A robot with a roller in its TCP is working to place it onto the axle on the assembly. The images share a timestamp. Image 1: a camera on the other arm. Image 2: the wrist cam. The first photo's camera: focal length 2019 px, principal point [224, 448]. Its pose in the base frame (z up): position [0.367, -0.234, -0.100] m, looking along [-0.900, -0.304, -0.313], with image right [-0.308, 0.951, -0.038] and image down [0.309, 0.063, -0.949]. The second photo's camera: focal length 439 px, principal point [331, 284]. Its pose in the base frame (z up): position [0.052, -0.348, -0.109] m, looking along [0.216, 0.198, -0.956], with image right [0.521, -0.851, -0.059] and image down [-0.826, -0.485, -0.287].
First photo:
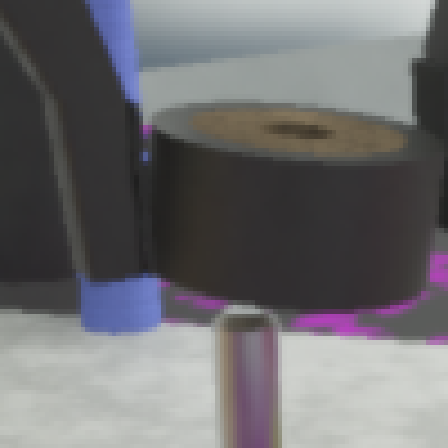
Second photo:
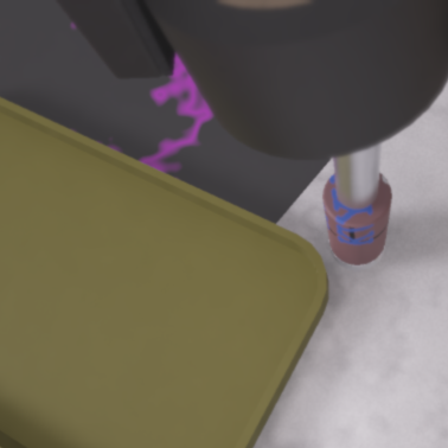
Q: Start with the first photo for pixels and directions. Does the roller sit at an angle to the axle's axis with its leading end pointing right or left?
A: Left

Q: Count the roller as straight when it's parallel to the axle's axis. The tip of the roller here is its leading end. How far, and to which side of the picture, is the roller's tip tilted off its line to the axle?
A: 7.0° to the left

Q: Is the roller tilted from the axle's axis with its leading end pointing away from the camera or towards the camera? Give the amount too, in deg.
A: Away, 1.5°

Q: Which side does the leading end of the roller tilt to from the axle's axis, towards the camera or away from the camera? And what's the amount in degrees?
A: Away, 1.5°

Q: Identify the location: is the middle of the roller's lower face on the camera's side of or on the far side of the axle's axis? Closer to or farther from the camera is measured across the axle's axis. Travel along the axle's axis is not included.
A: Camera's side

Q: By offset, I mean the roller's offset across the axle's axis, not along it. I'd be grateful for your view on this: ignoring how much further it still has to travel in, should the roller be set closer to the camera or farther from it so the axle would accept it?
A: farther

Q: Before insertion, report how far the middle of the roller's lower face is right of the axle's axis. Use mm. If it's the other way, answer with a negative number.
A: +5.8

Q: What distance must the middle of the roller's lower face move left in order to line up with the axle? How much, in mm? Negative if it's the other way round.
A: +5.8
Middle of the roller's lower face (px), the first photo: [284, 273]
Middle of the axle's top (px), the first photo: [244, 309]
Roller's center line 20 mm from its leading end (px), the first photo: [297, 134]
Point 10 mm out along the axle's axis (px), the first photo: [242, 241]
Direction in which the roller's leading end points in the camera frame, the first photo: [-0.08, 0.94, 0.34]
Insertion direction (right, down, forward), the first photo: [0.04, 0.95, 0.31]
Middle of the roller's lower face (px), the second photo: [326, 55]
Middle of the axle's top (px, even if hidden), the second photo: [356, 103]
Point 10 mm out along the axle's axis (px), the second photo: [356, 57]
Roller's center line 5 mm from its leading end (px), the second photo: [320, 28]
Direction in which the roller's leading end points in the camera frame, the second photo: [0.17, 0.34, 0.93]
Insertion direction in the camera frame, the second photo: [0.06, 0.29, 0.96]
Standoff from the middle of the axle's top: 6.0 mm
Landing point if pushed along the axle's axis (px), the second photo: [328, 81]
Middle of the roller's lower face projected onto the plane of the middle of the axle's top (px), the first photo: [285, 313]

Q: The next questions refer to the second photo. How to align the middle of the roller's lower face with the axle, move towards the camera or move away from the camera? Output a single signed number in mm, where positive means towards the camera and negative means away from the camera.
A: +4.9

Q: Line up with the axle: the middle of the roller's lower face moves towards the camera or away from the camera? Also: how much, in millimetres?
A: Towards, 4.9 mm
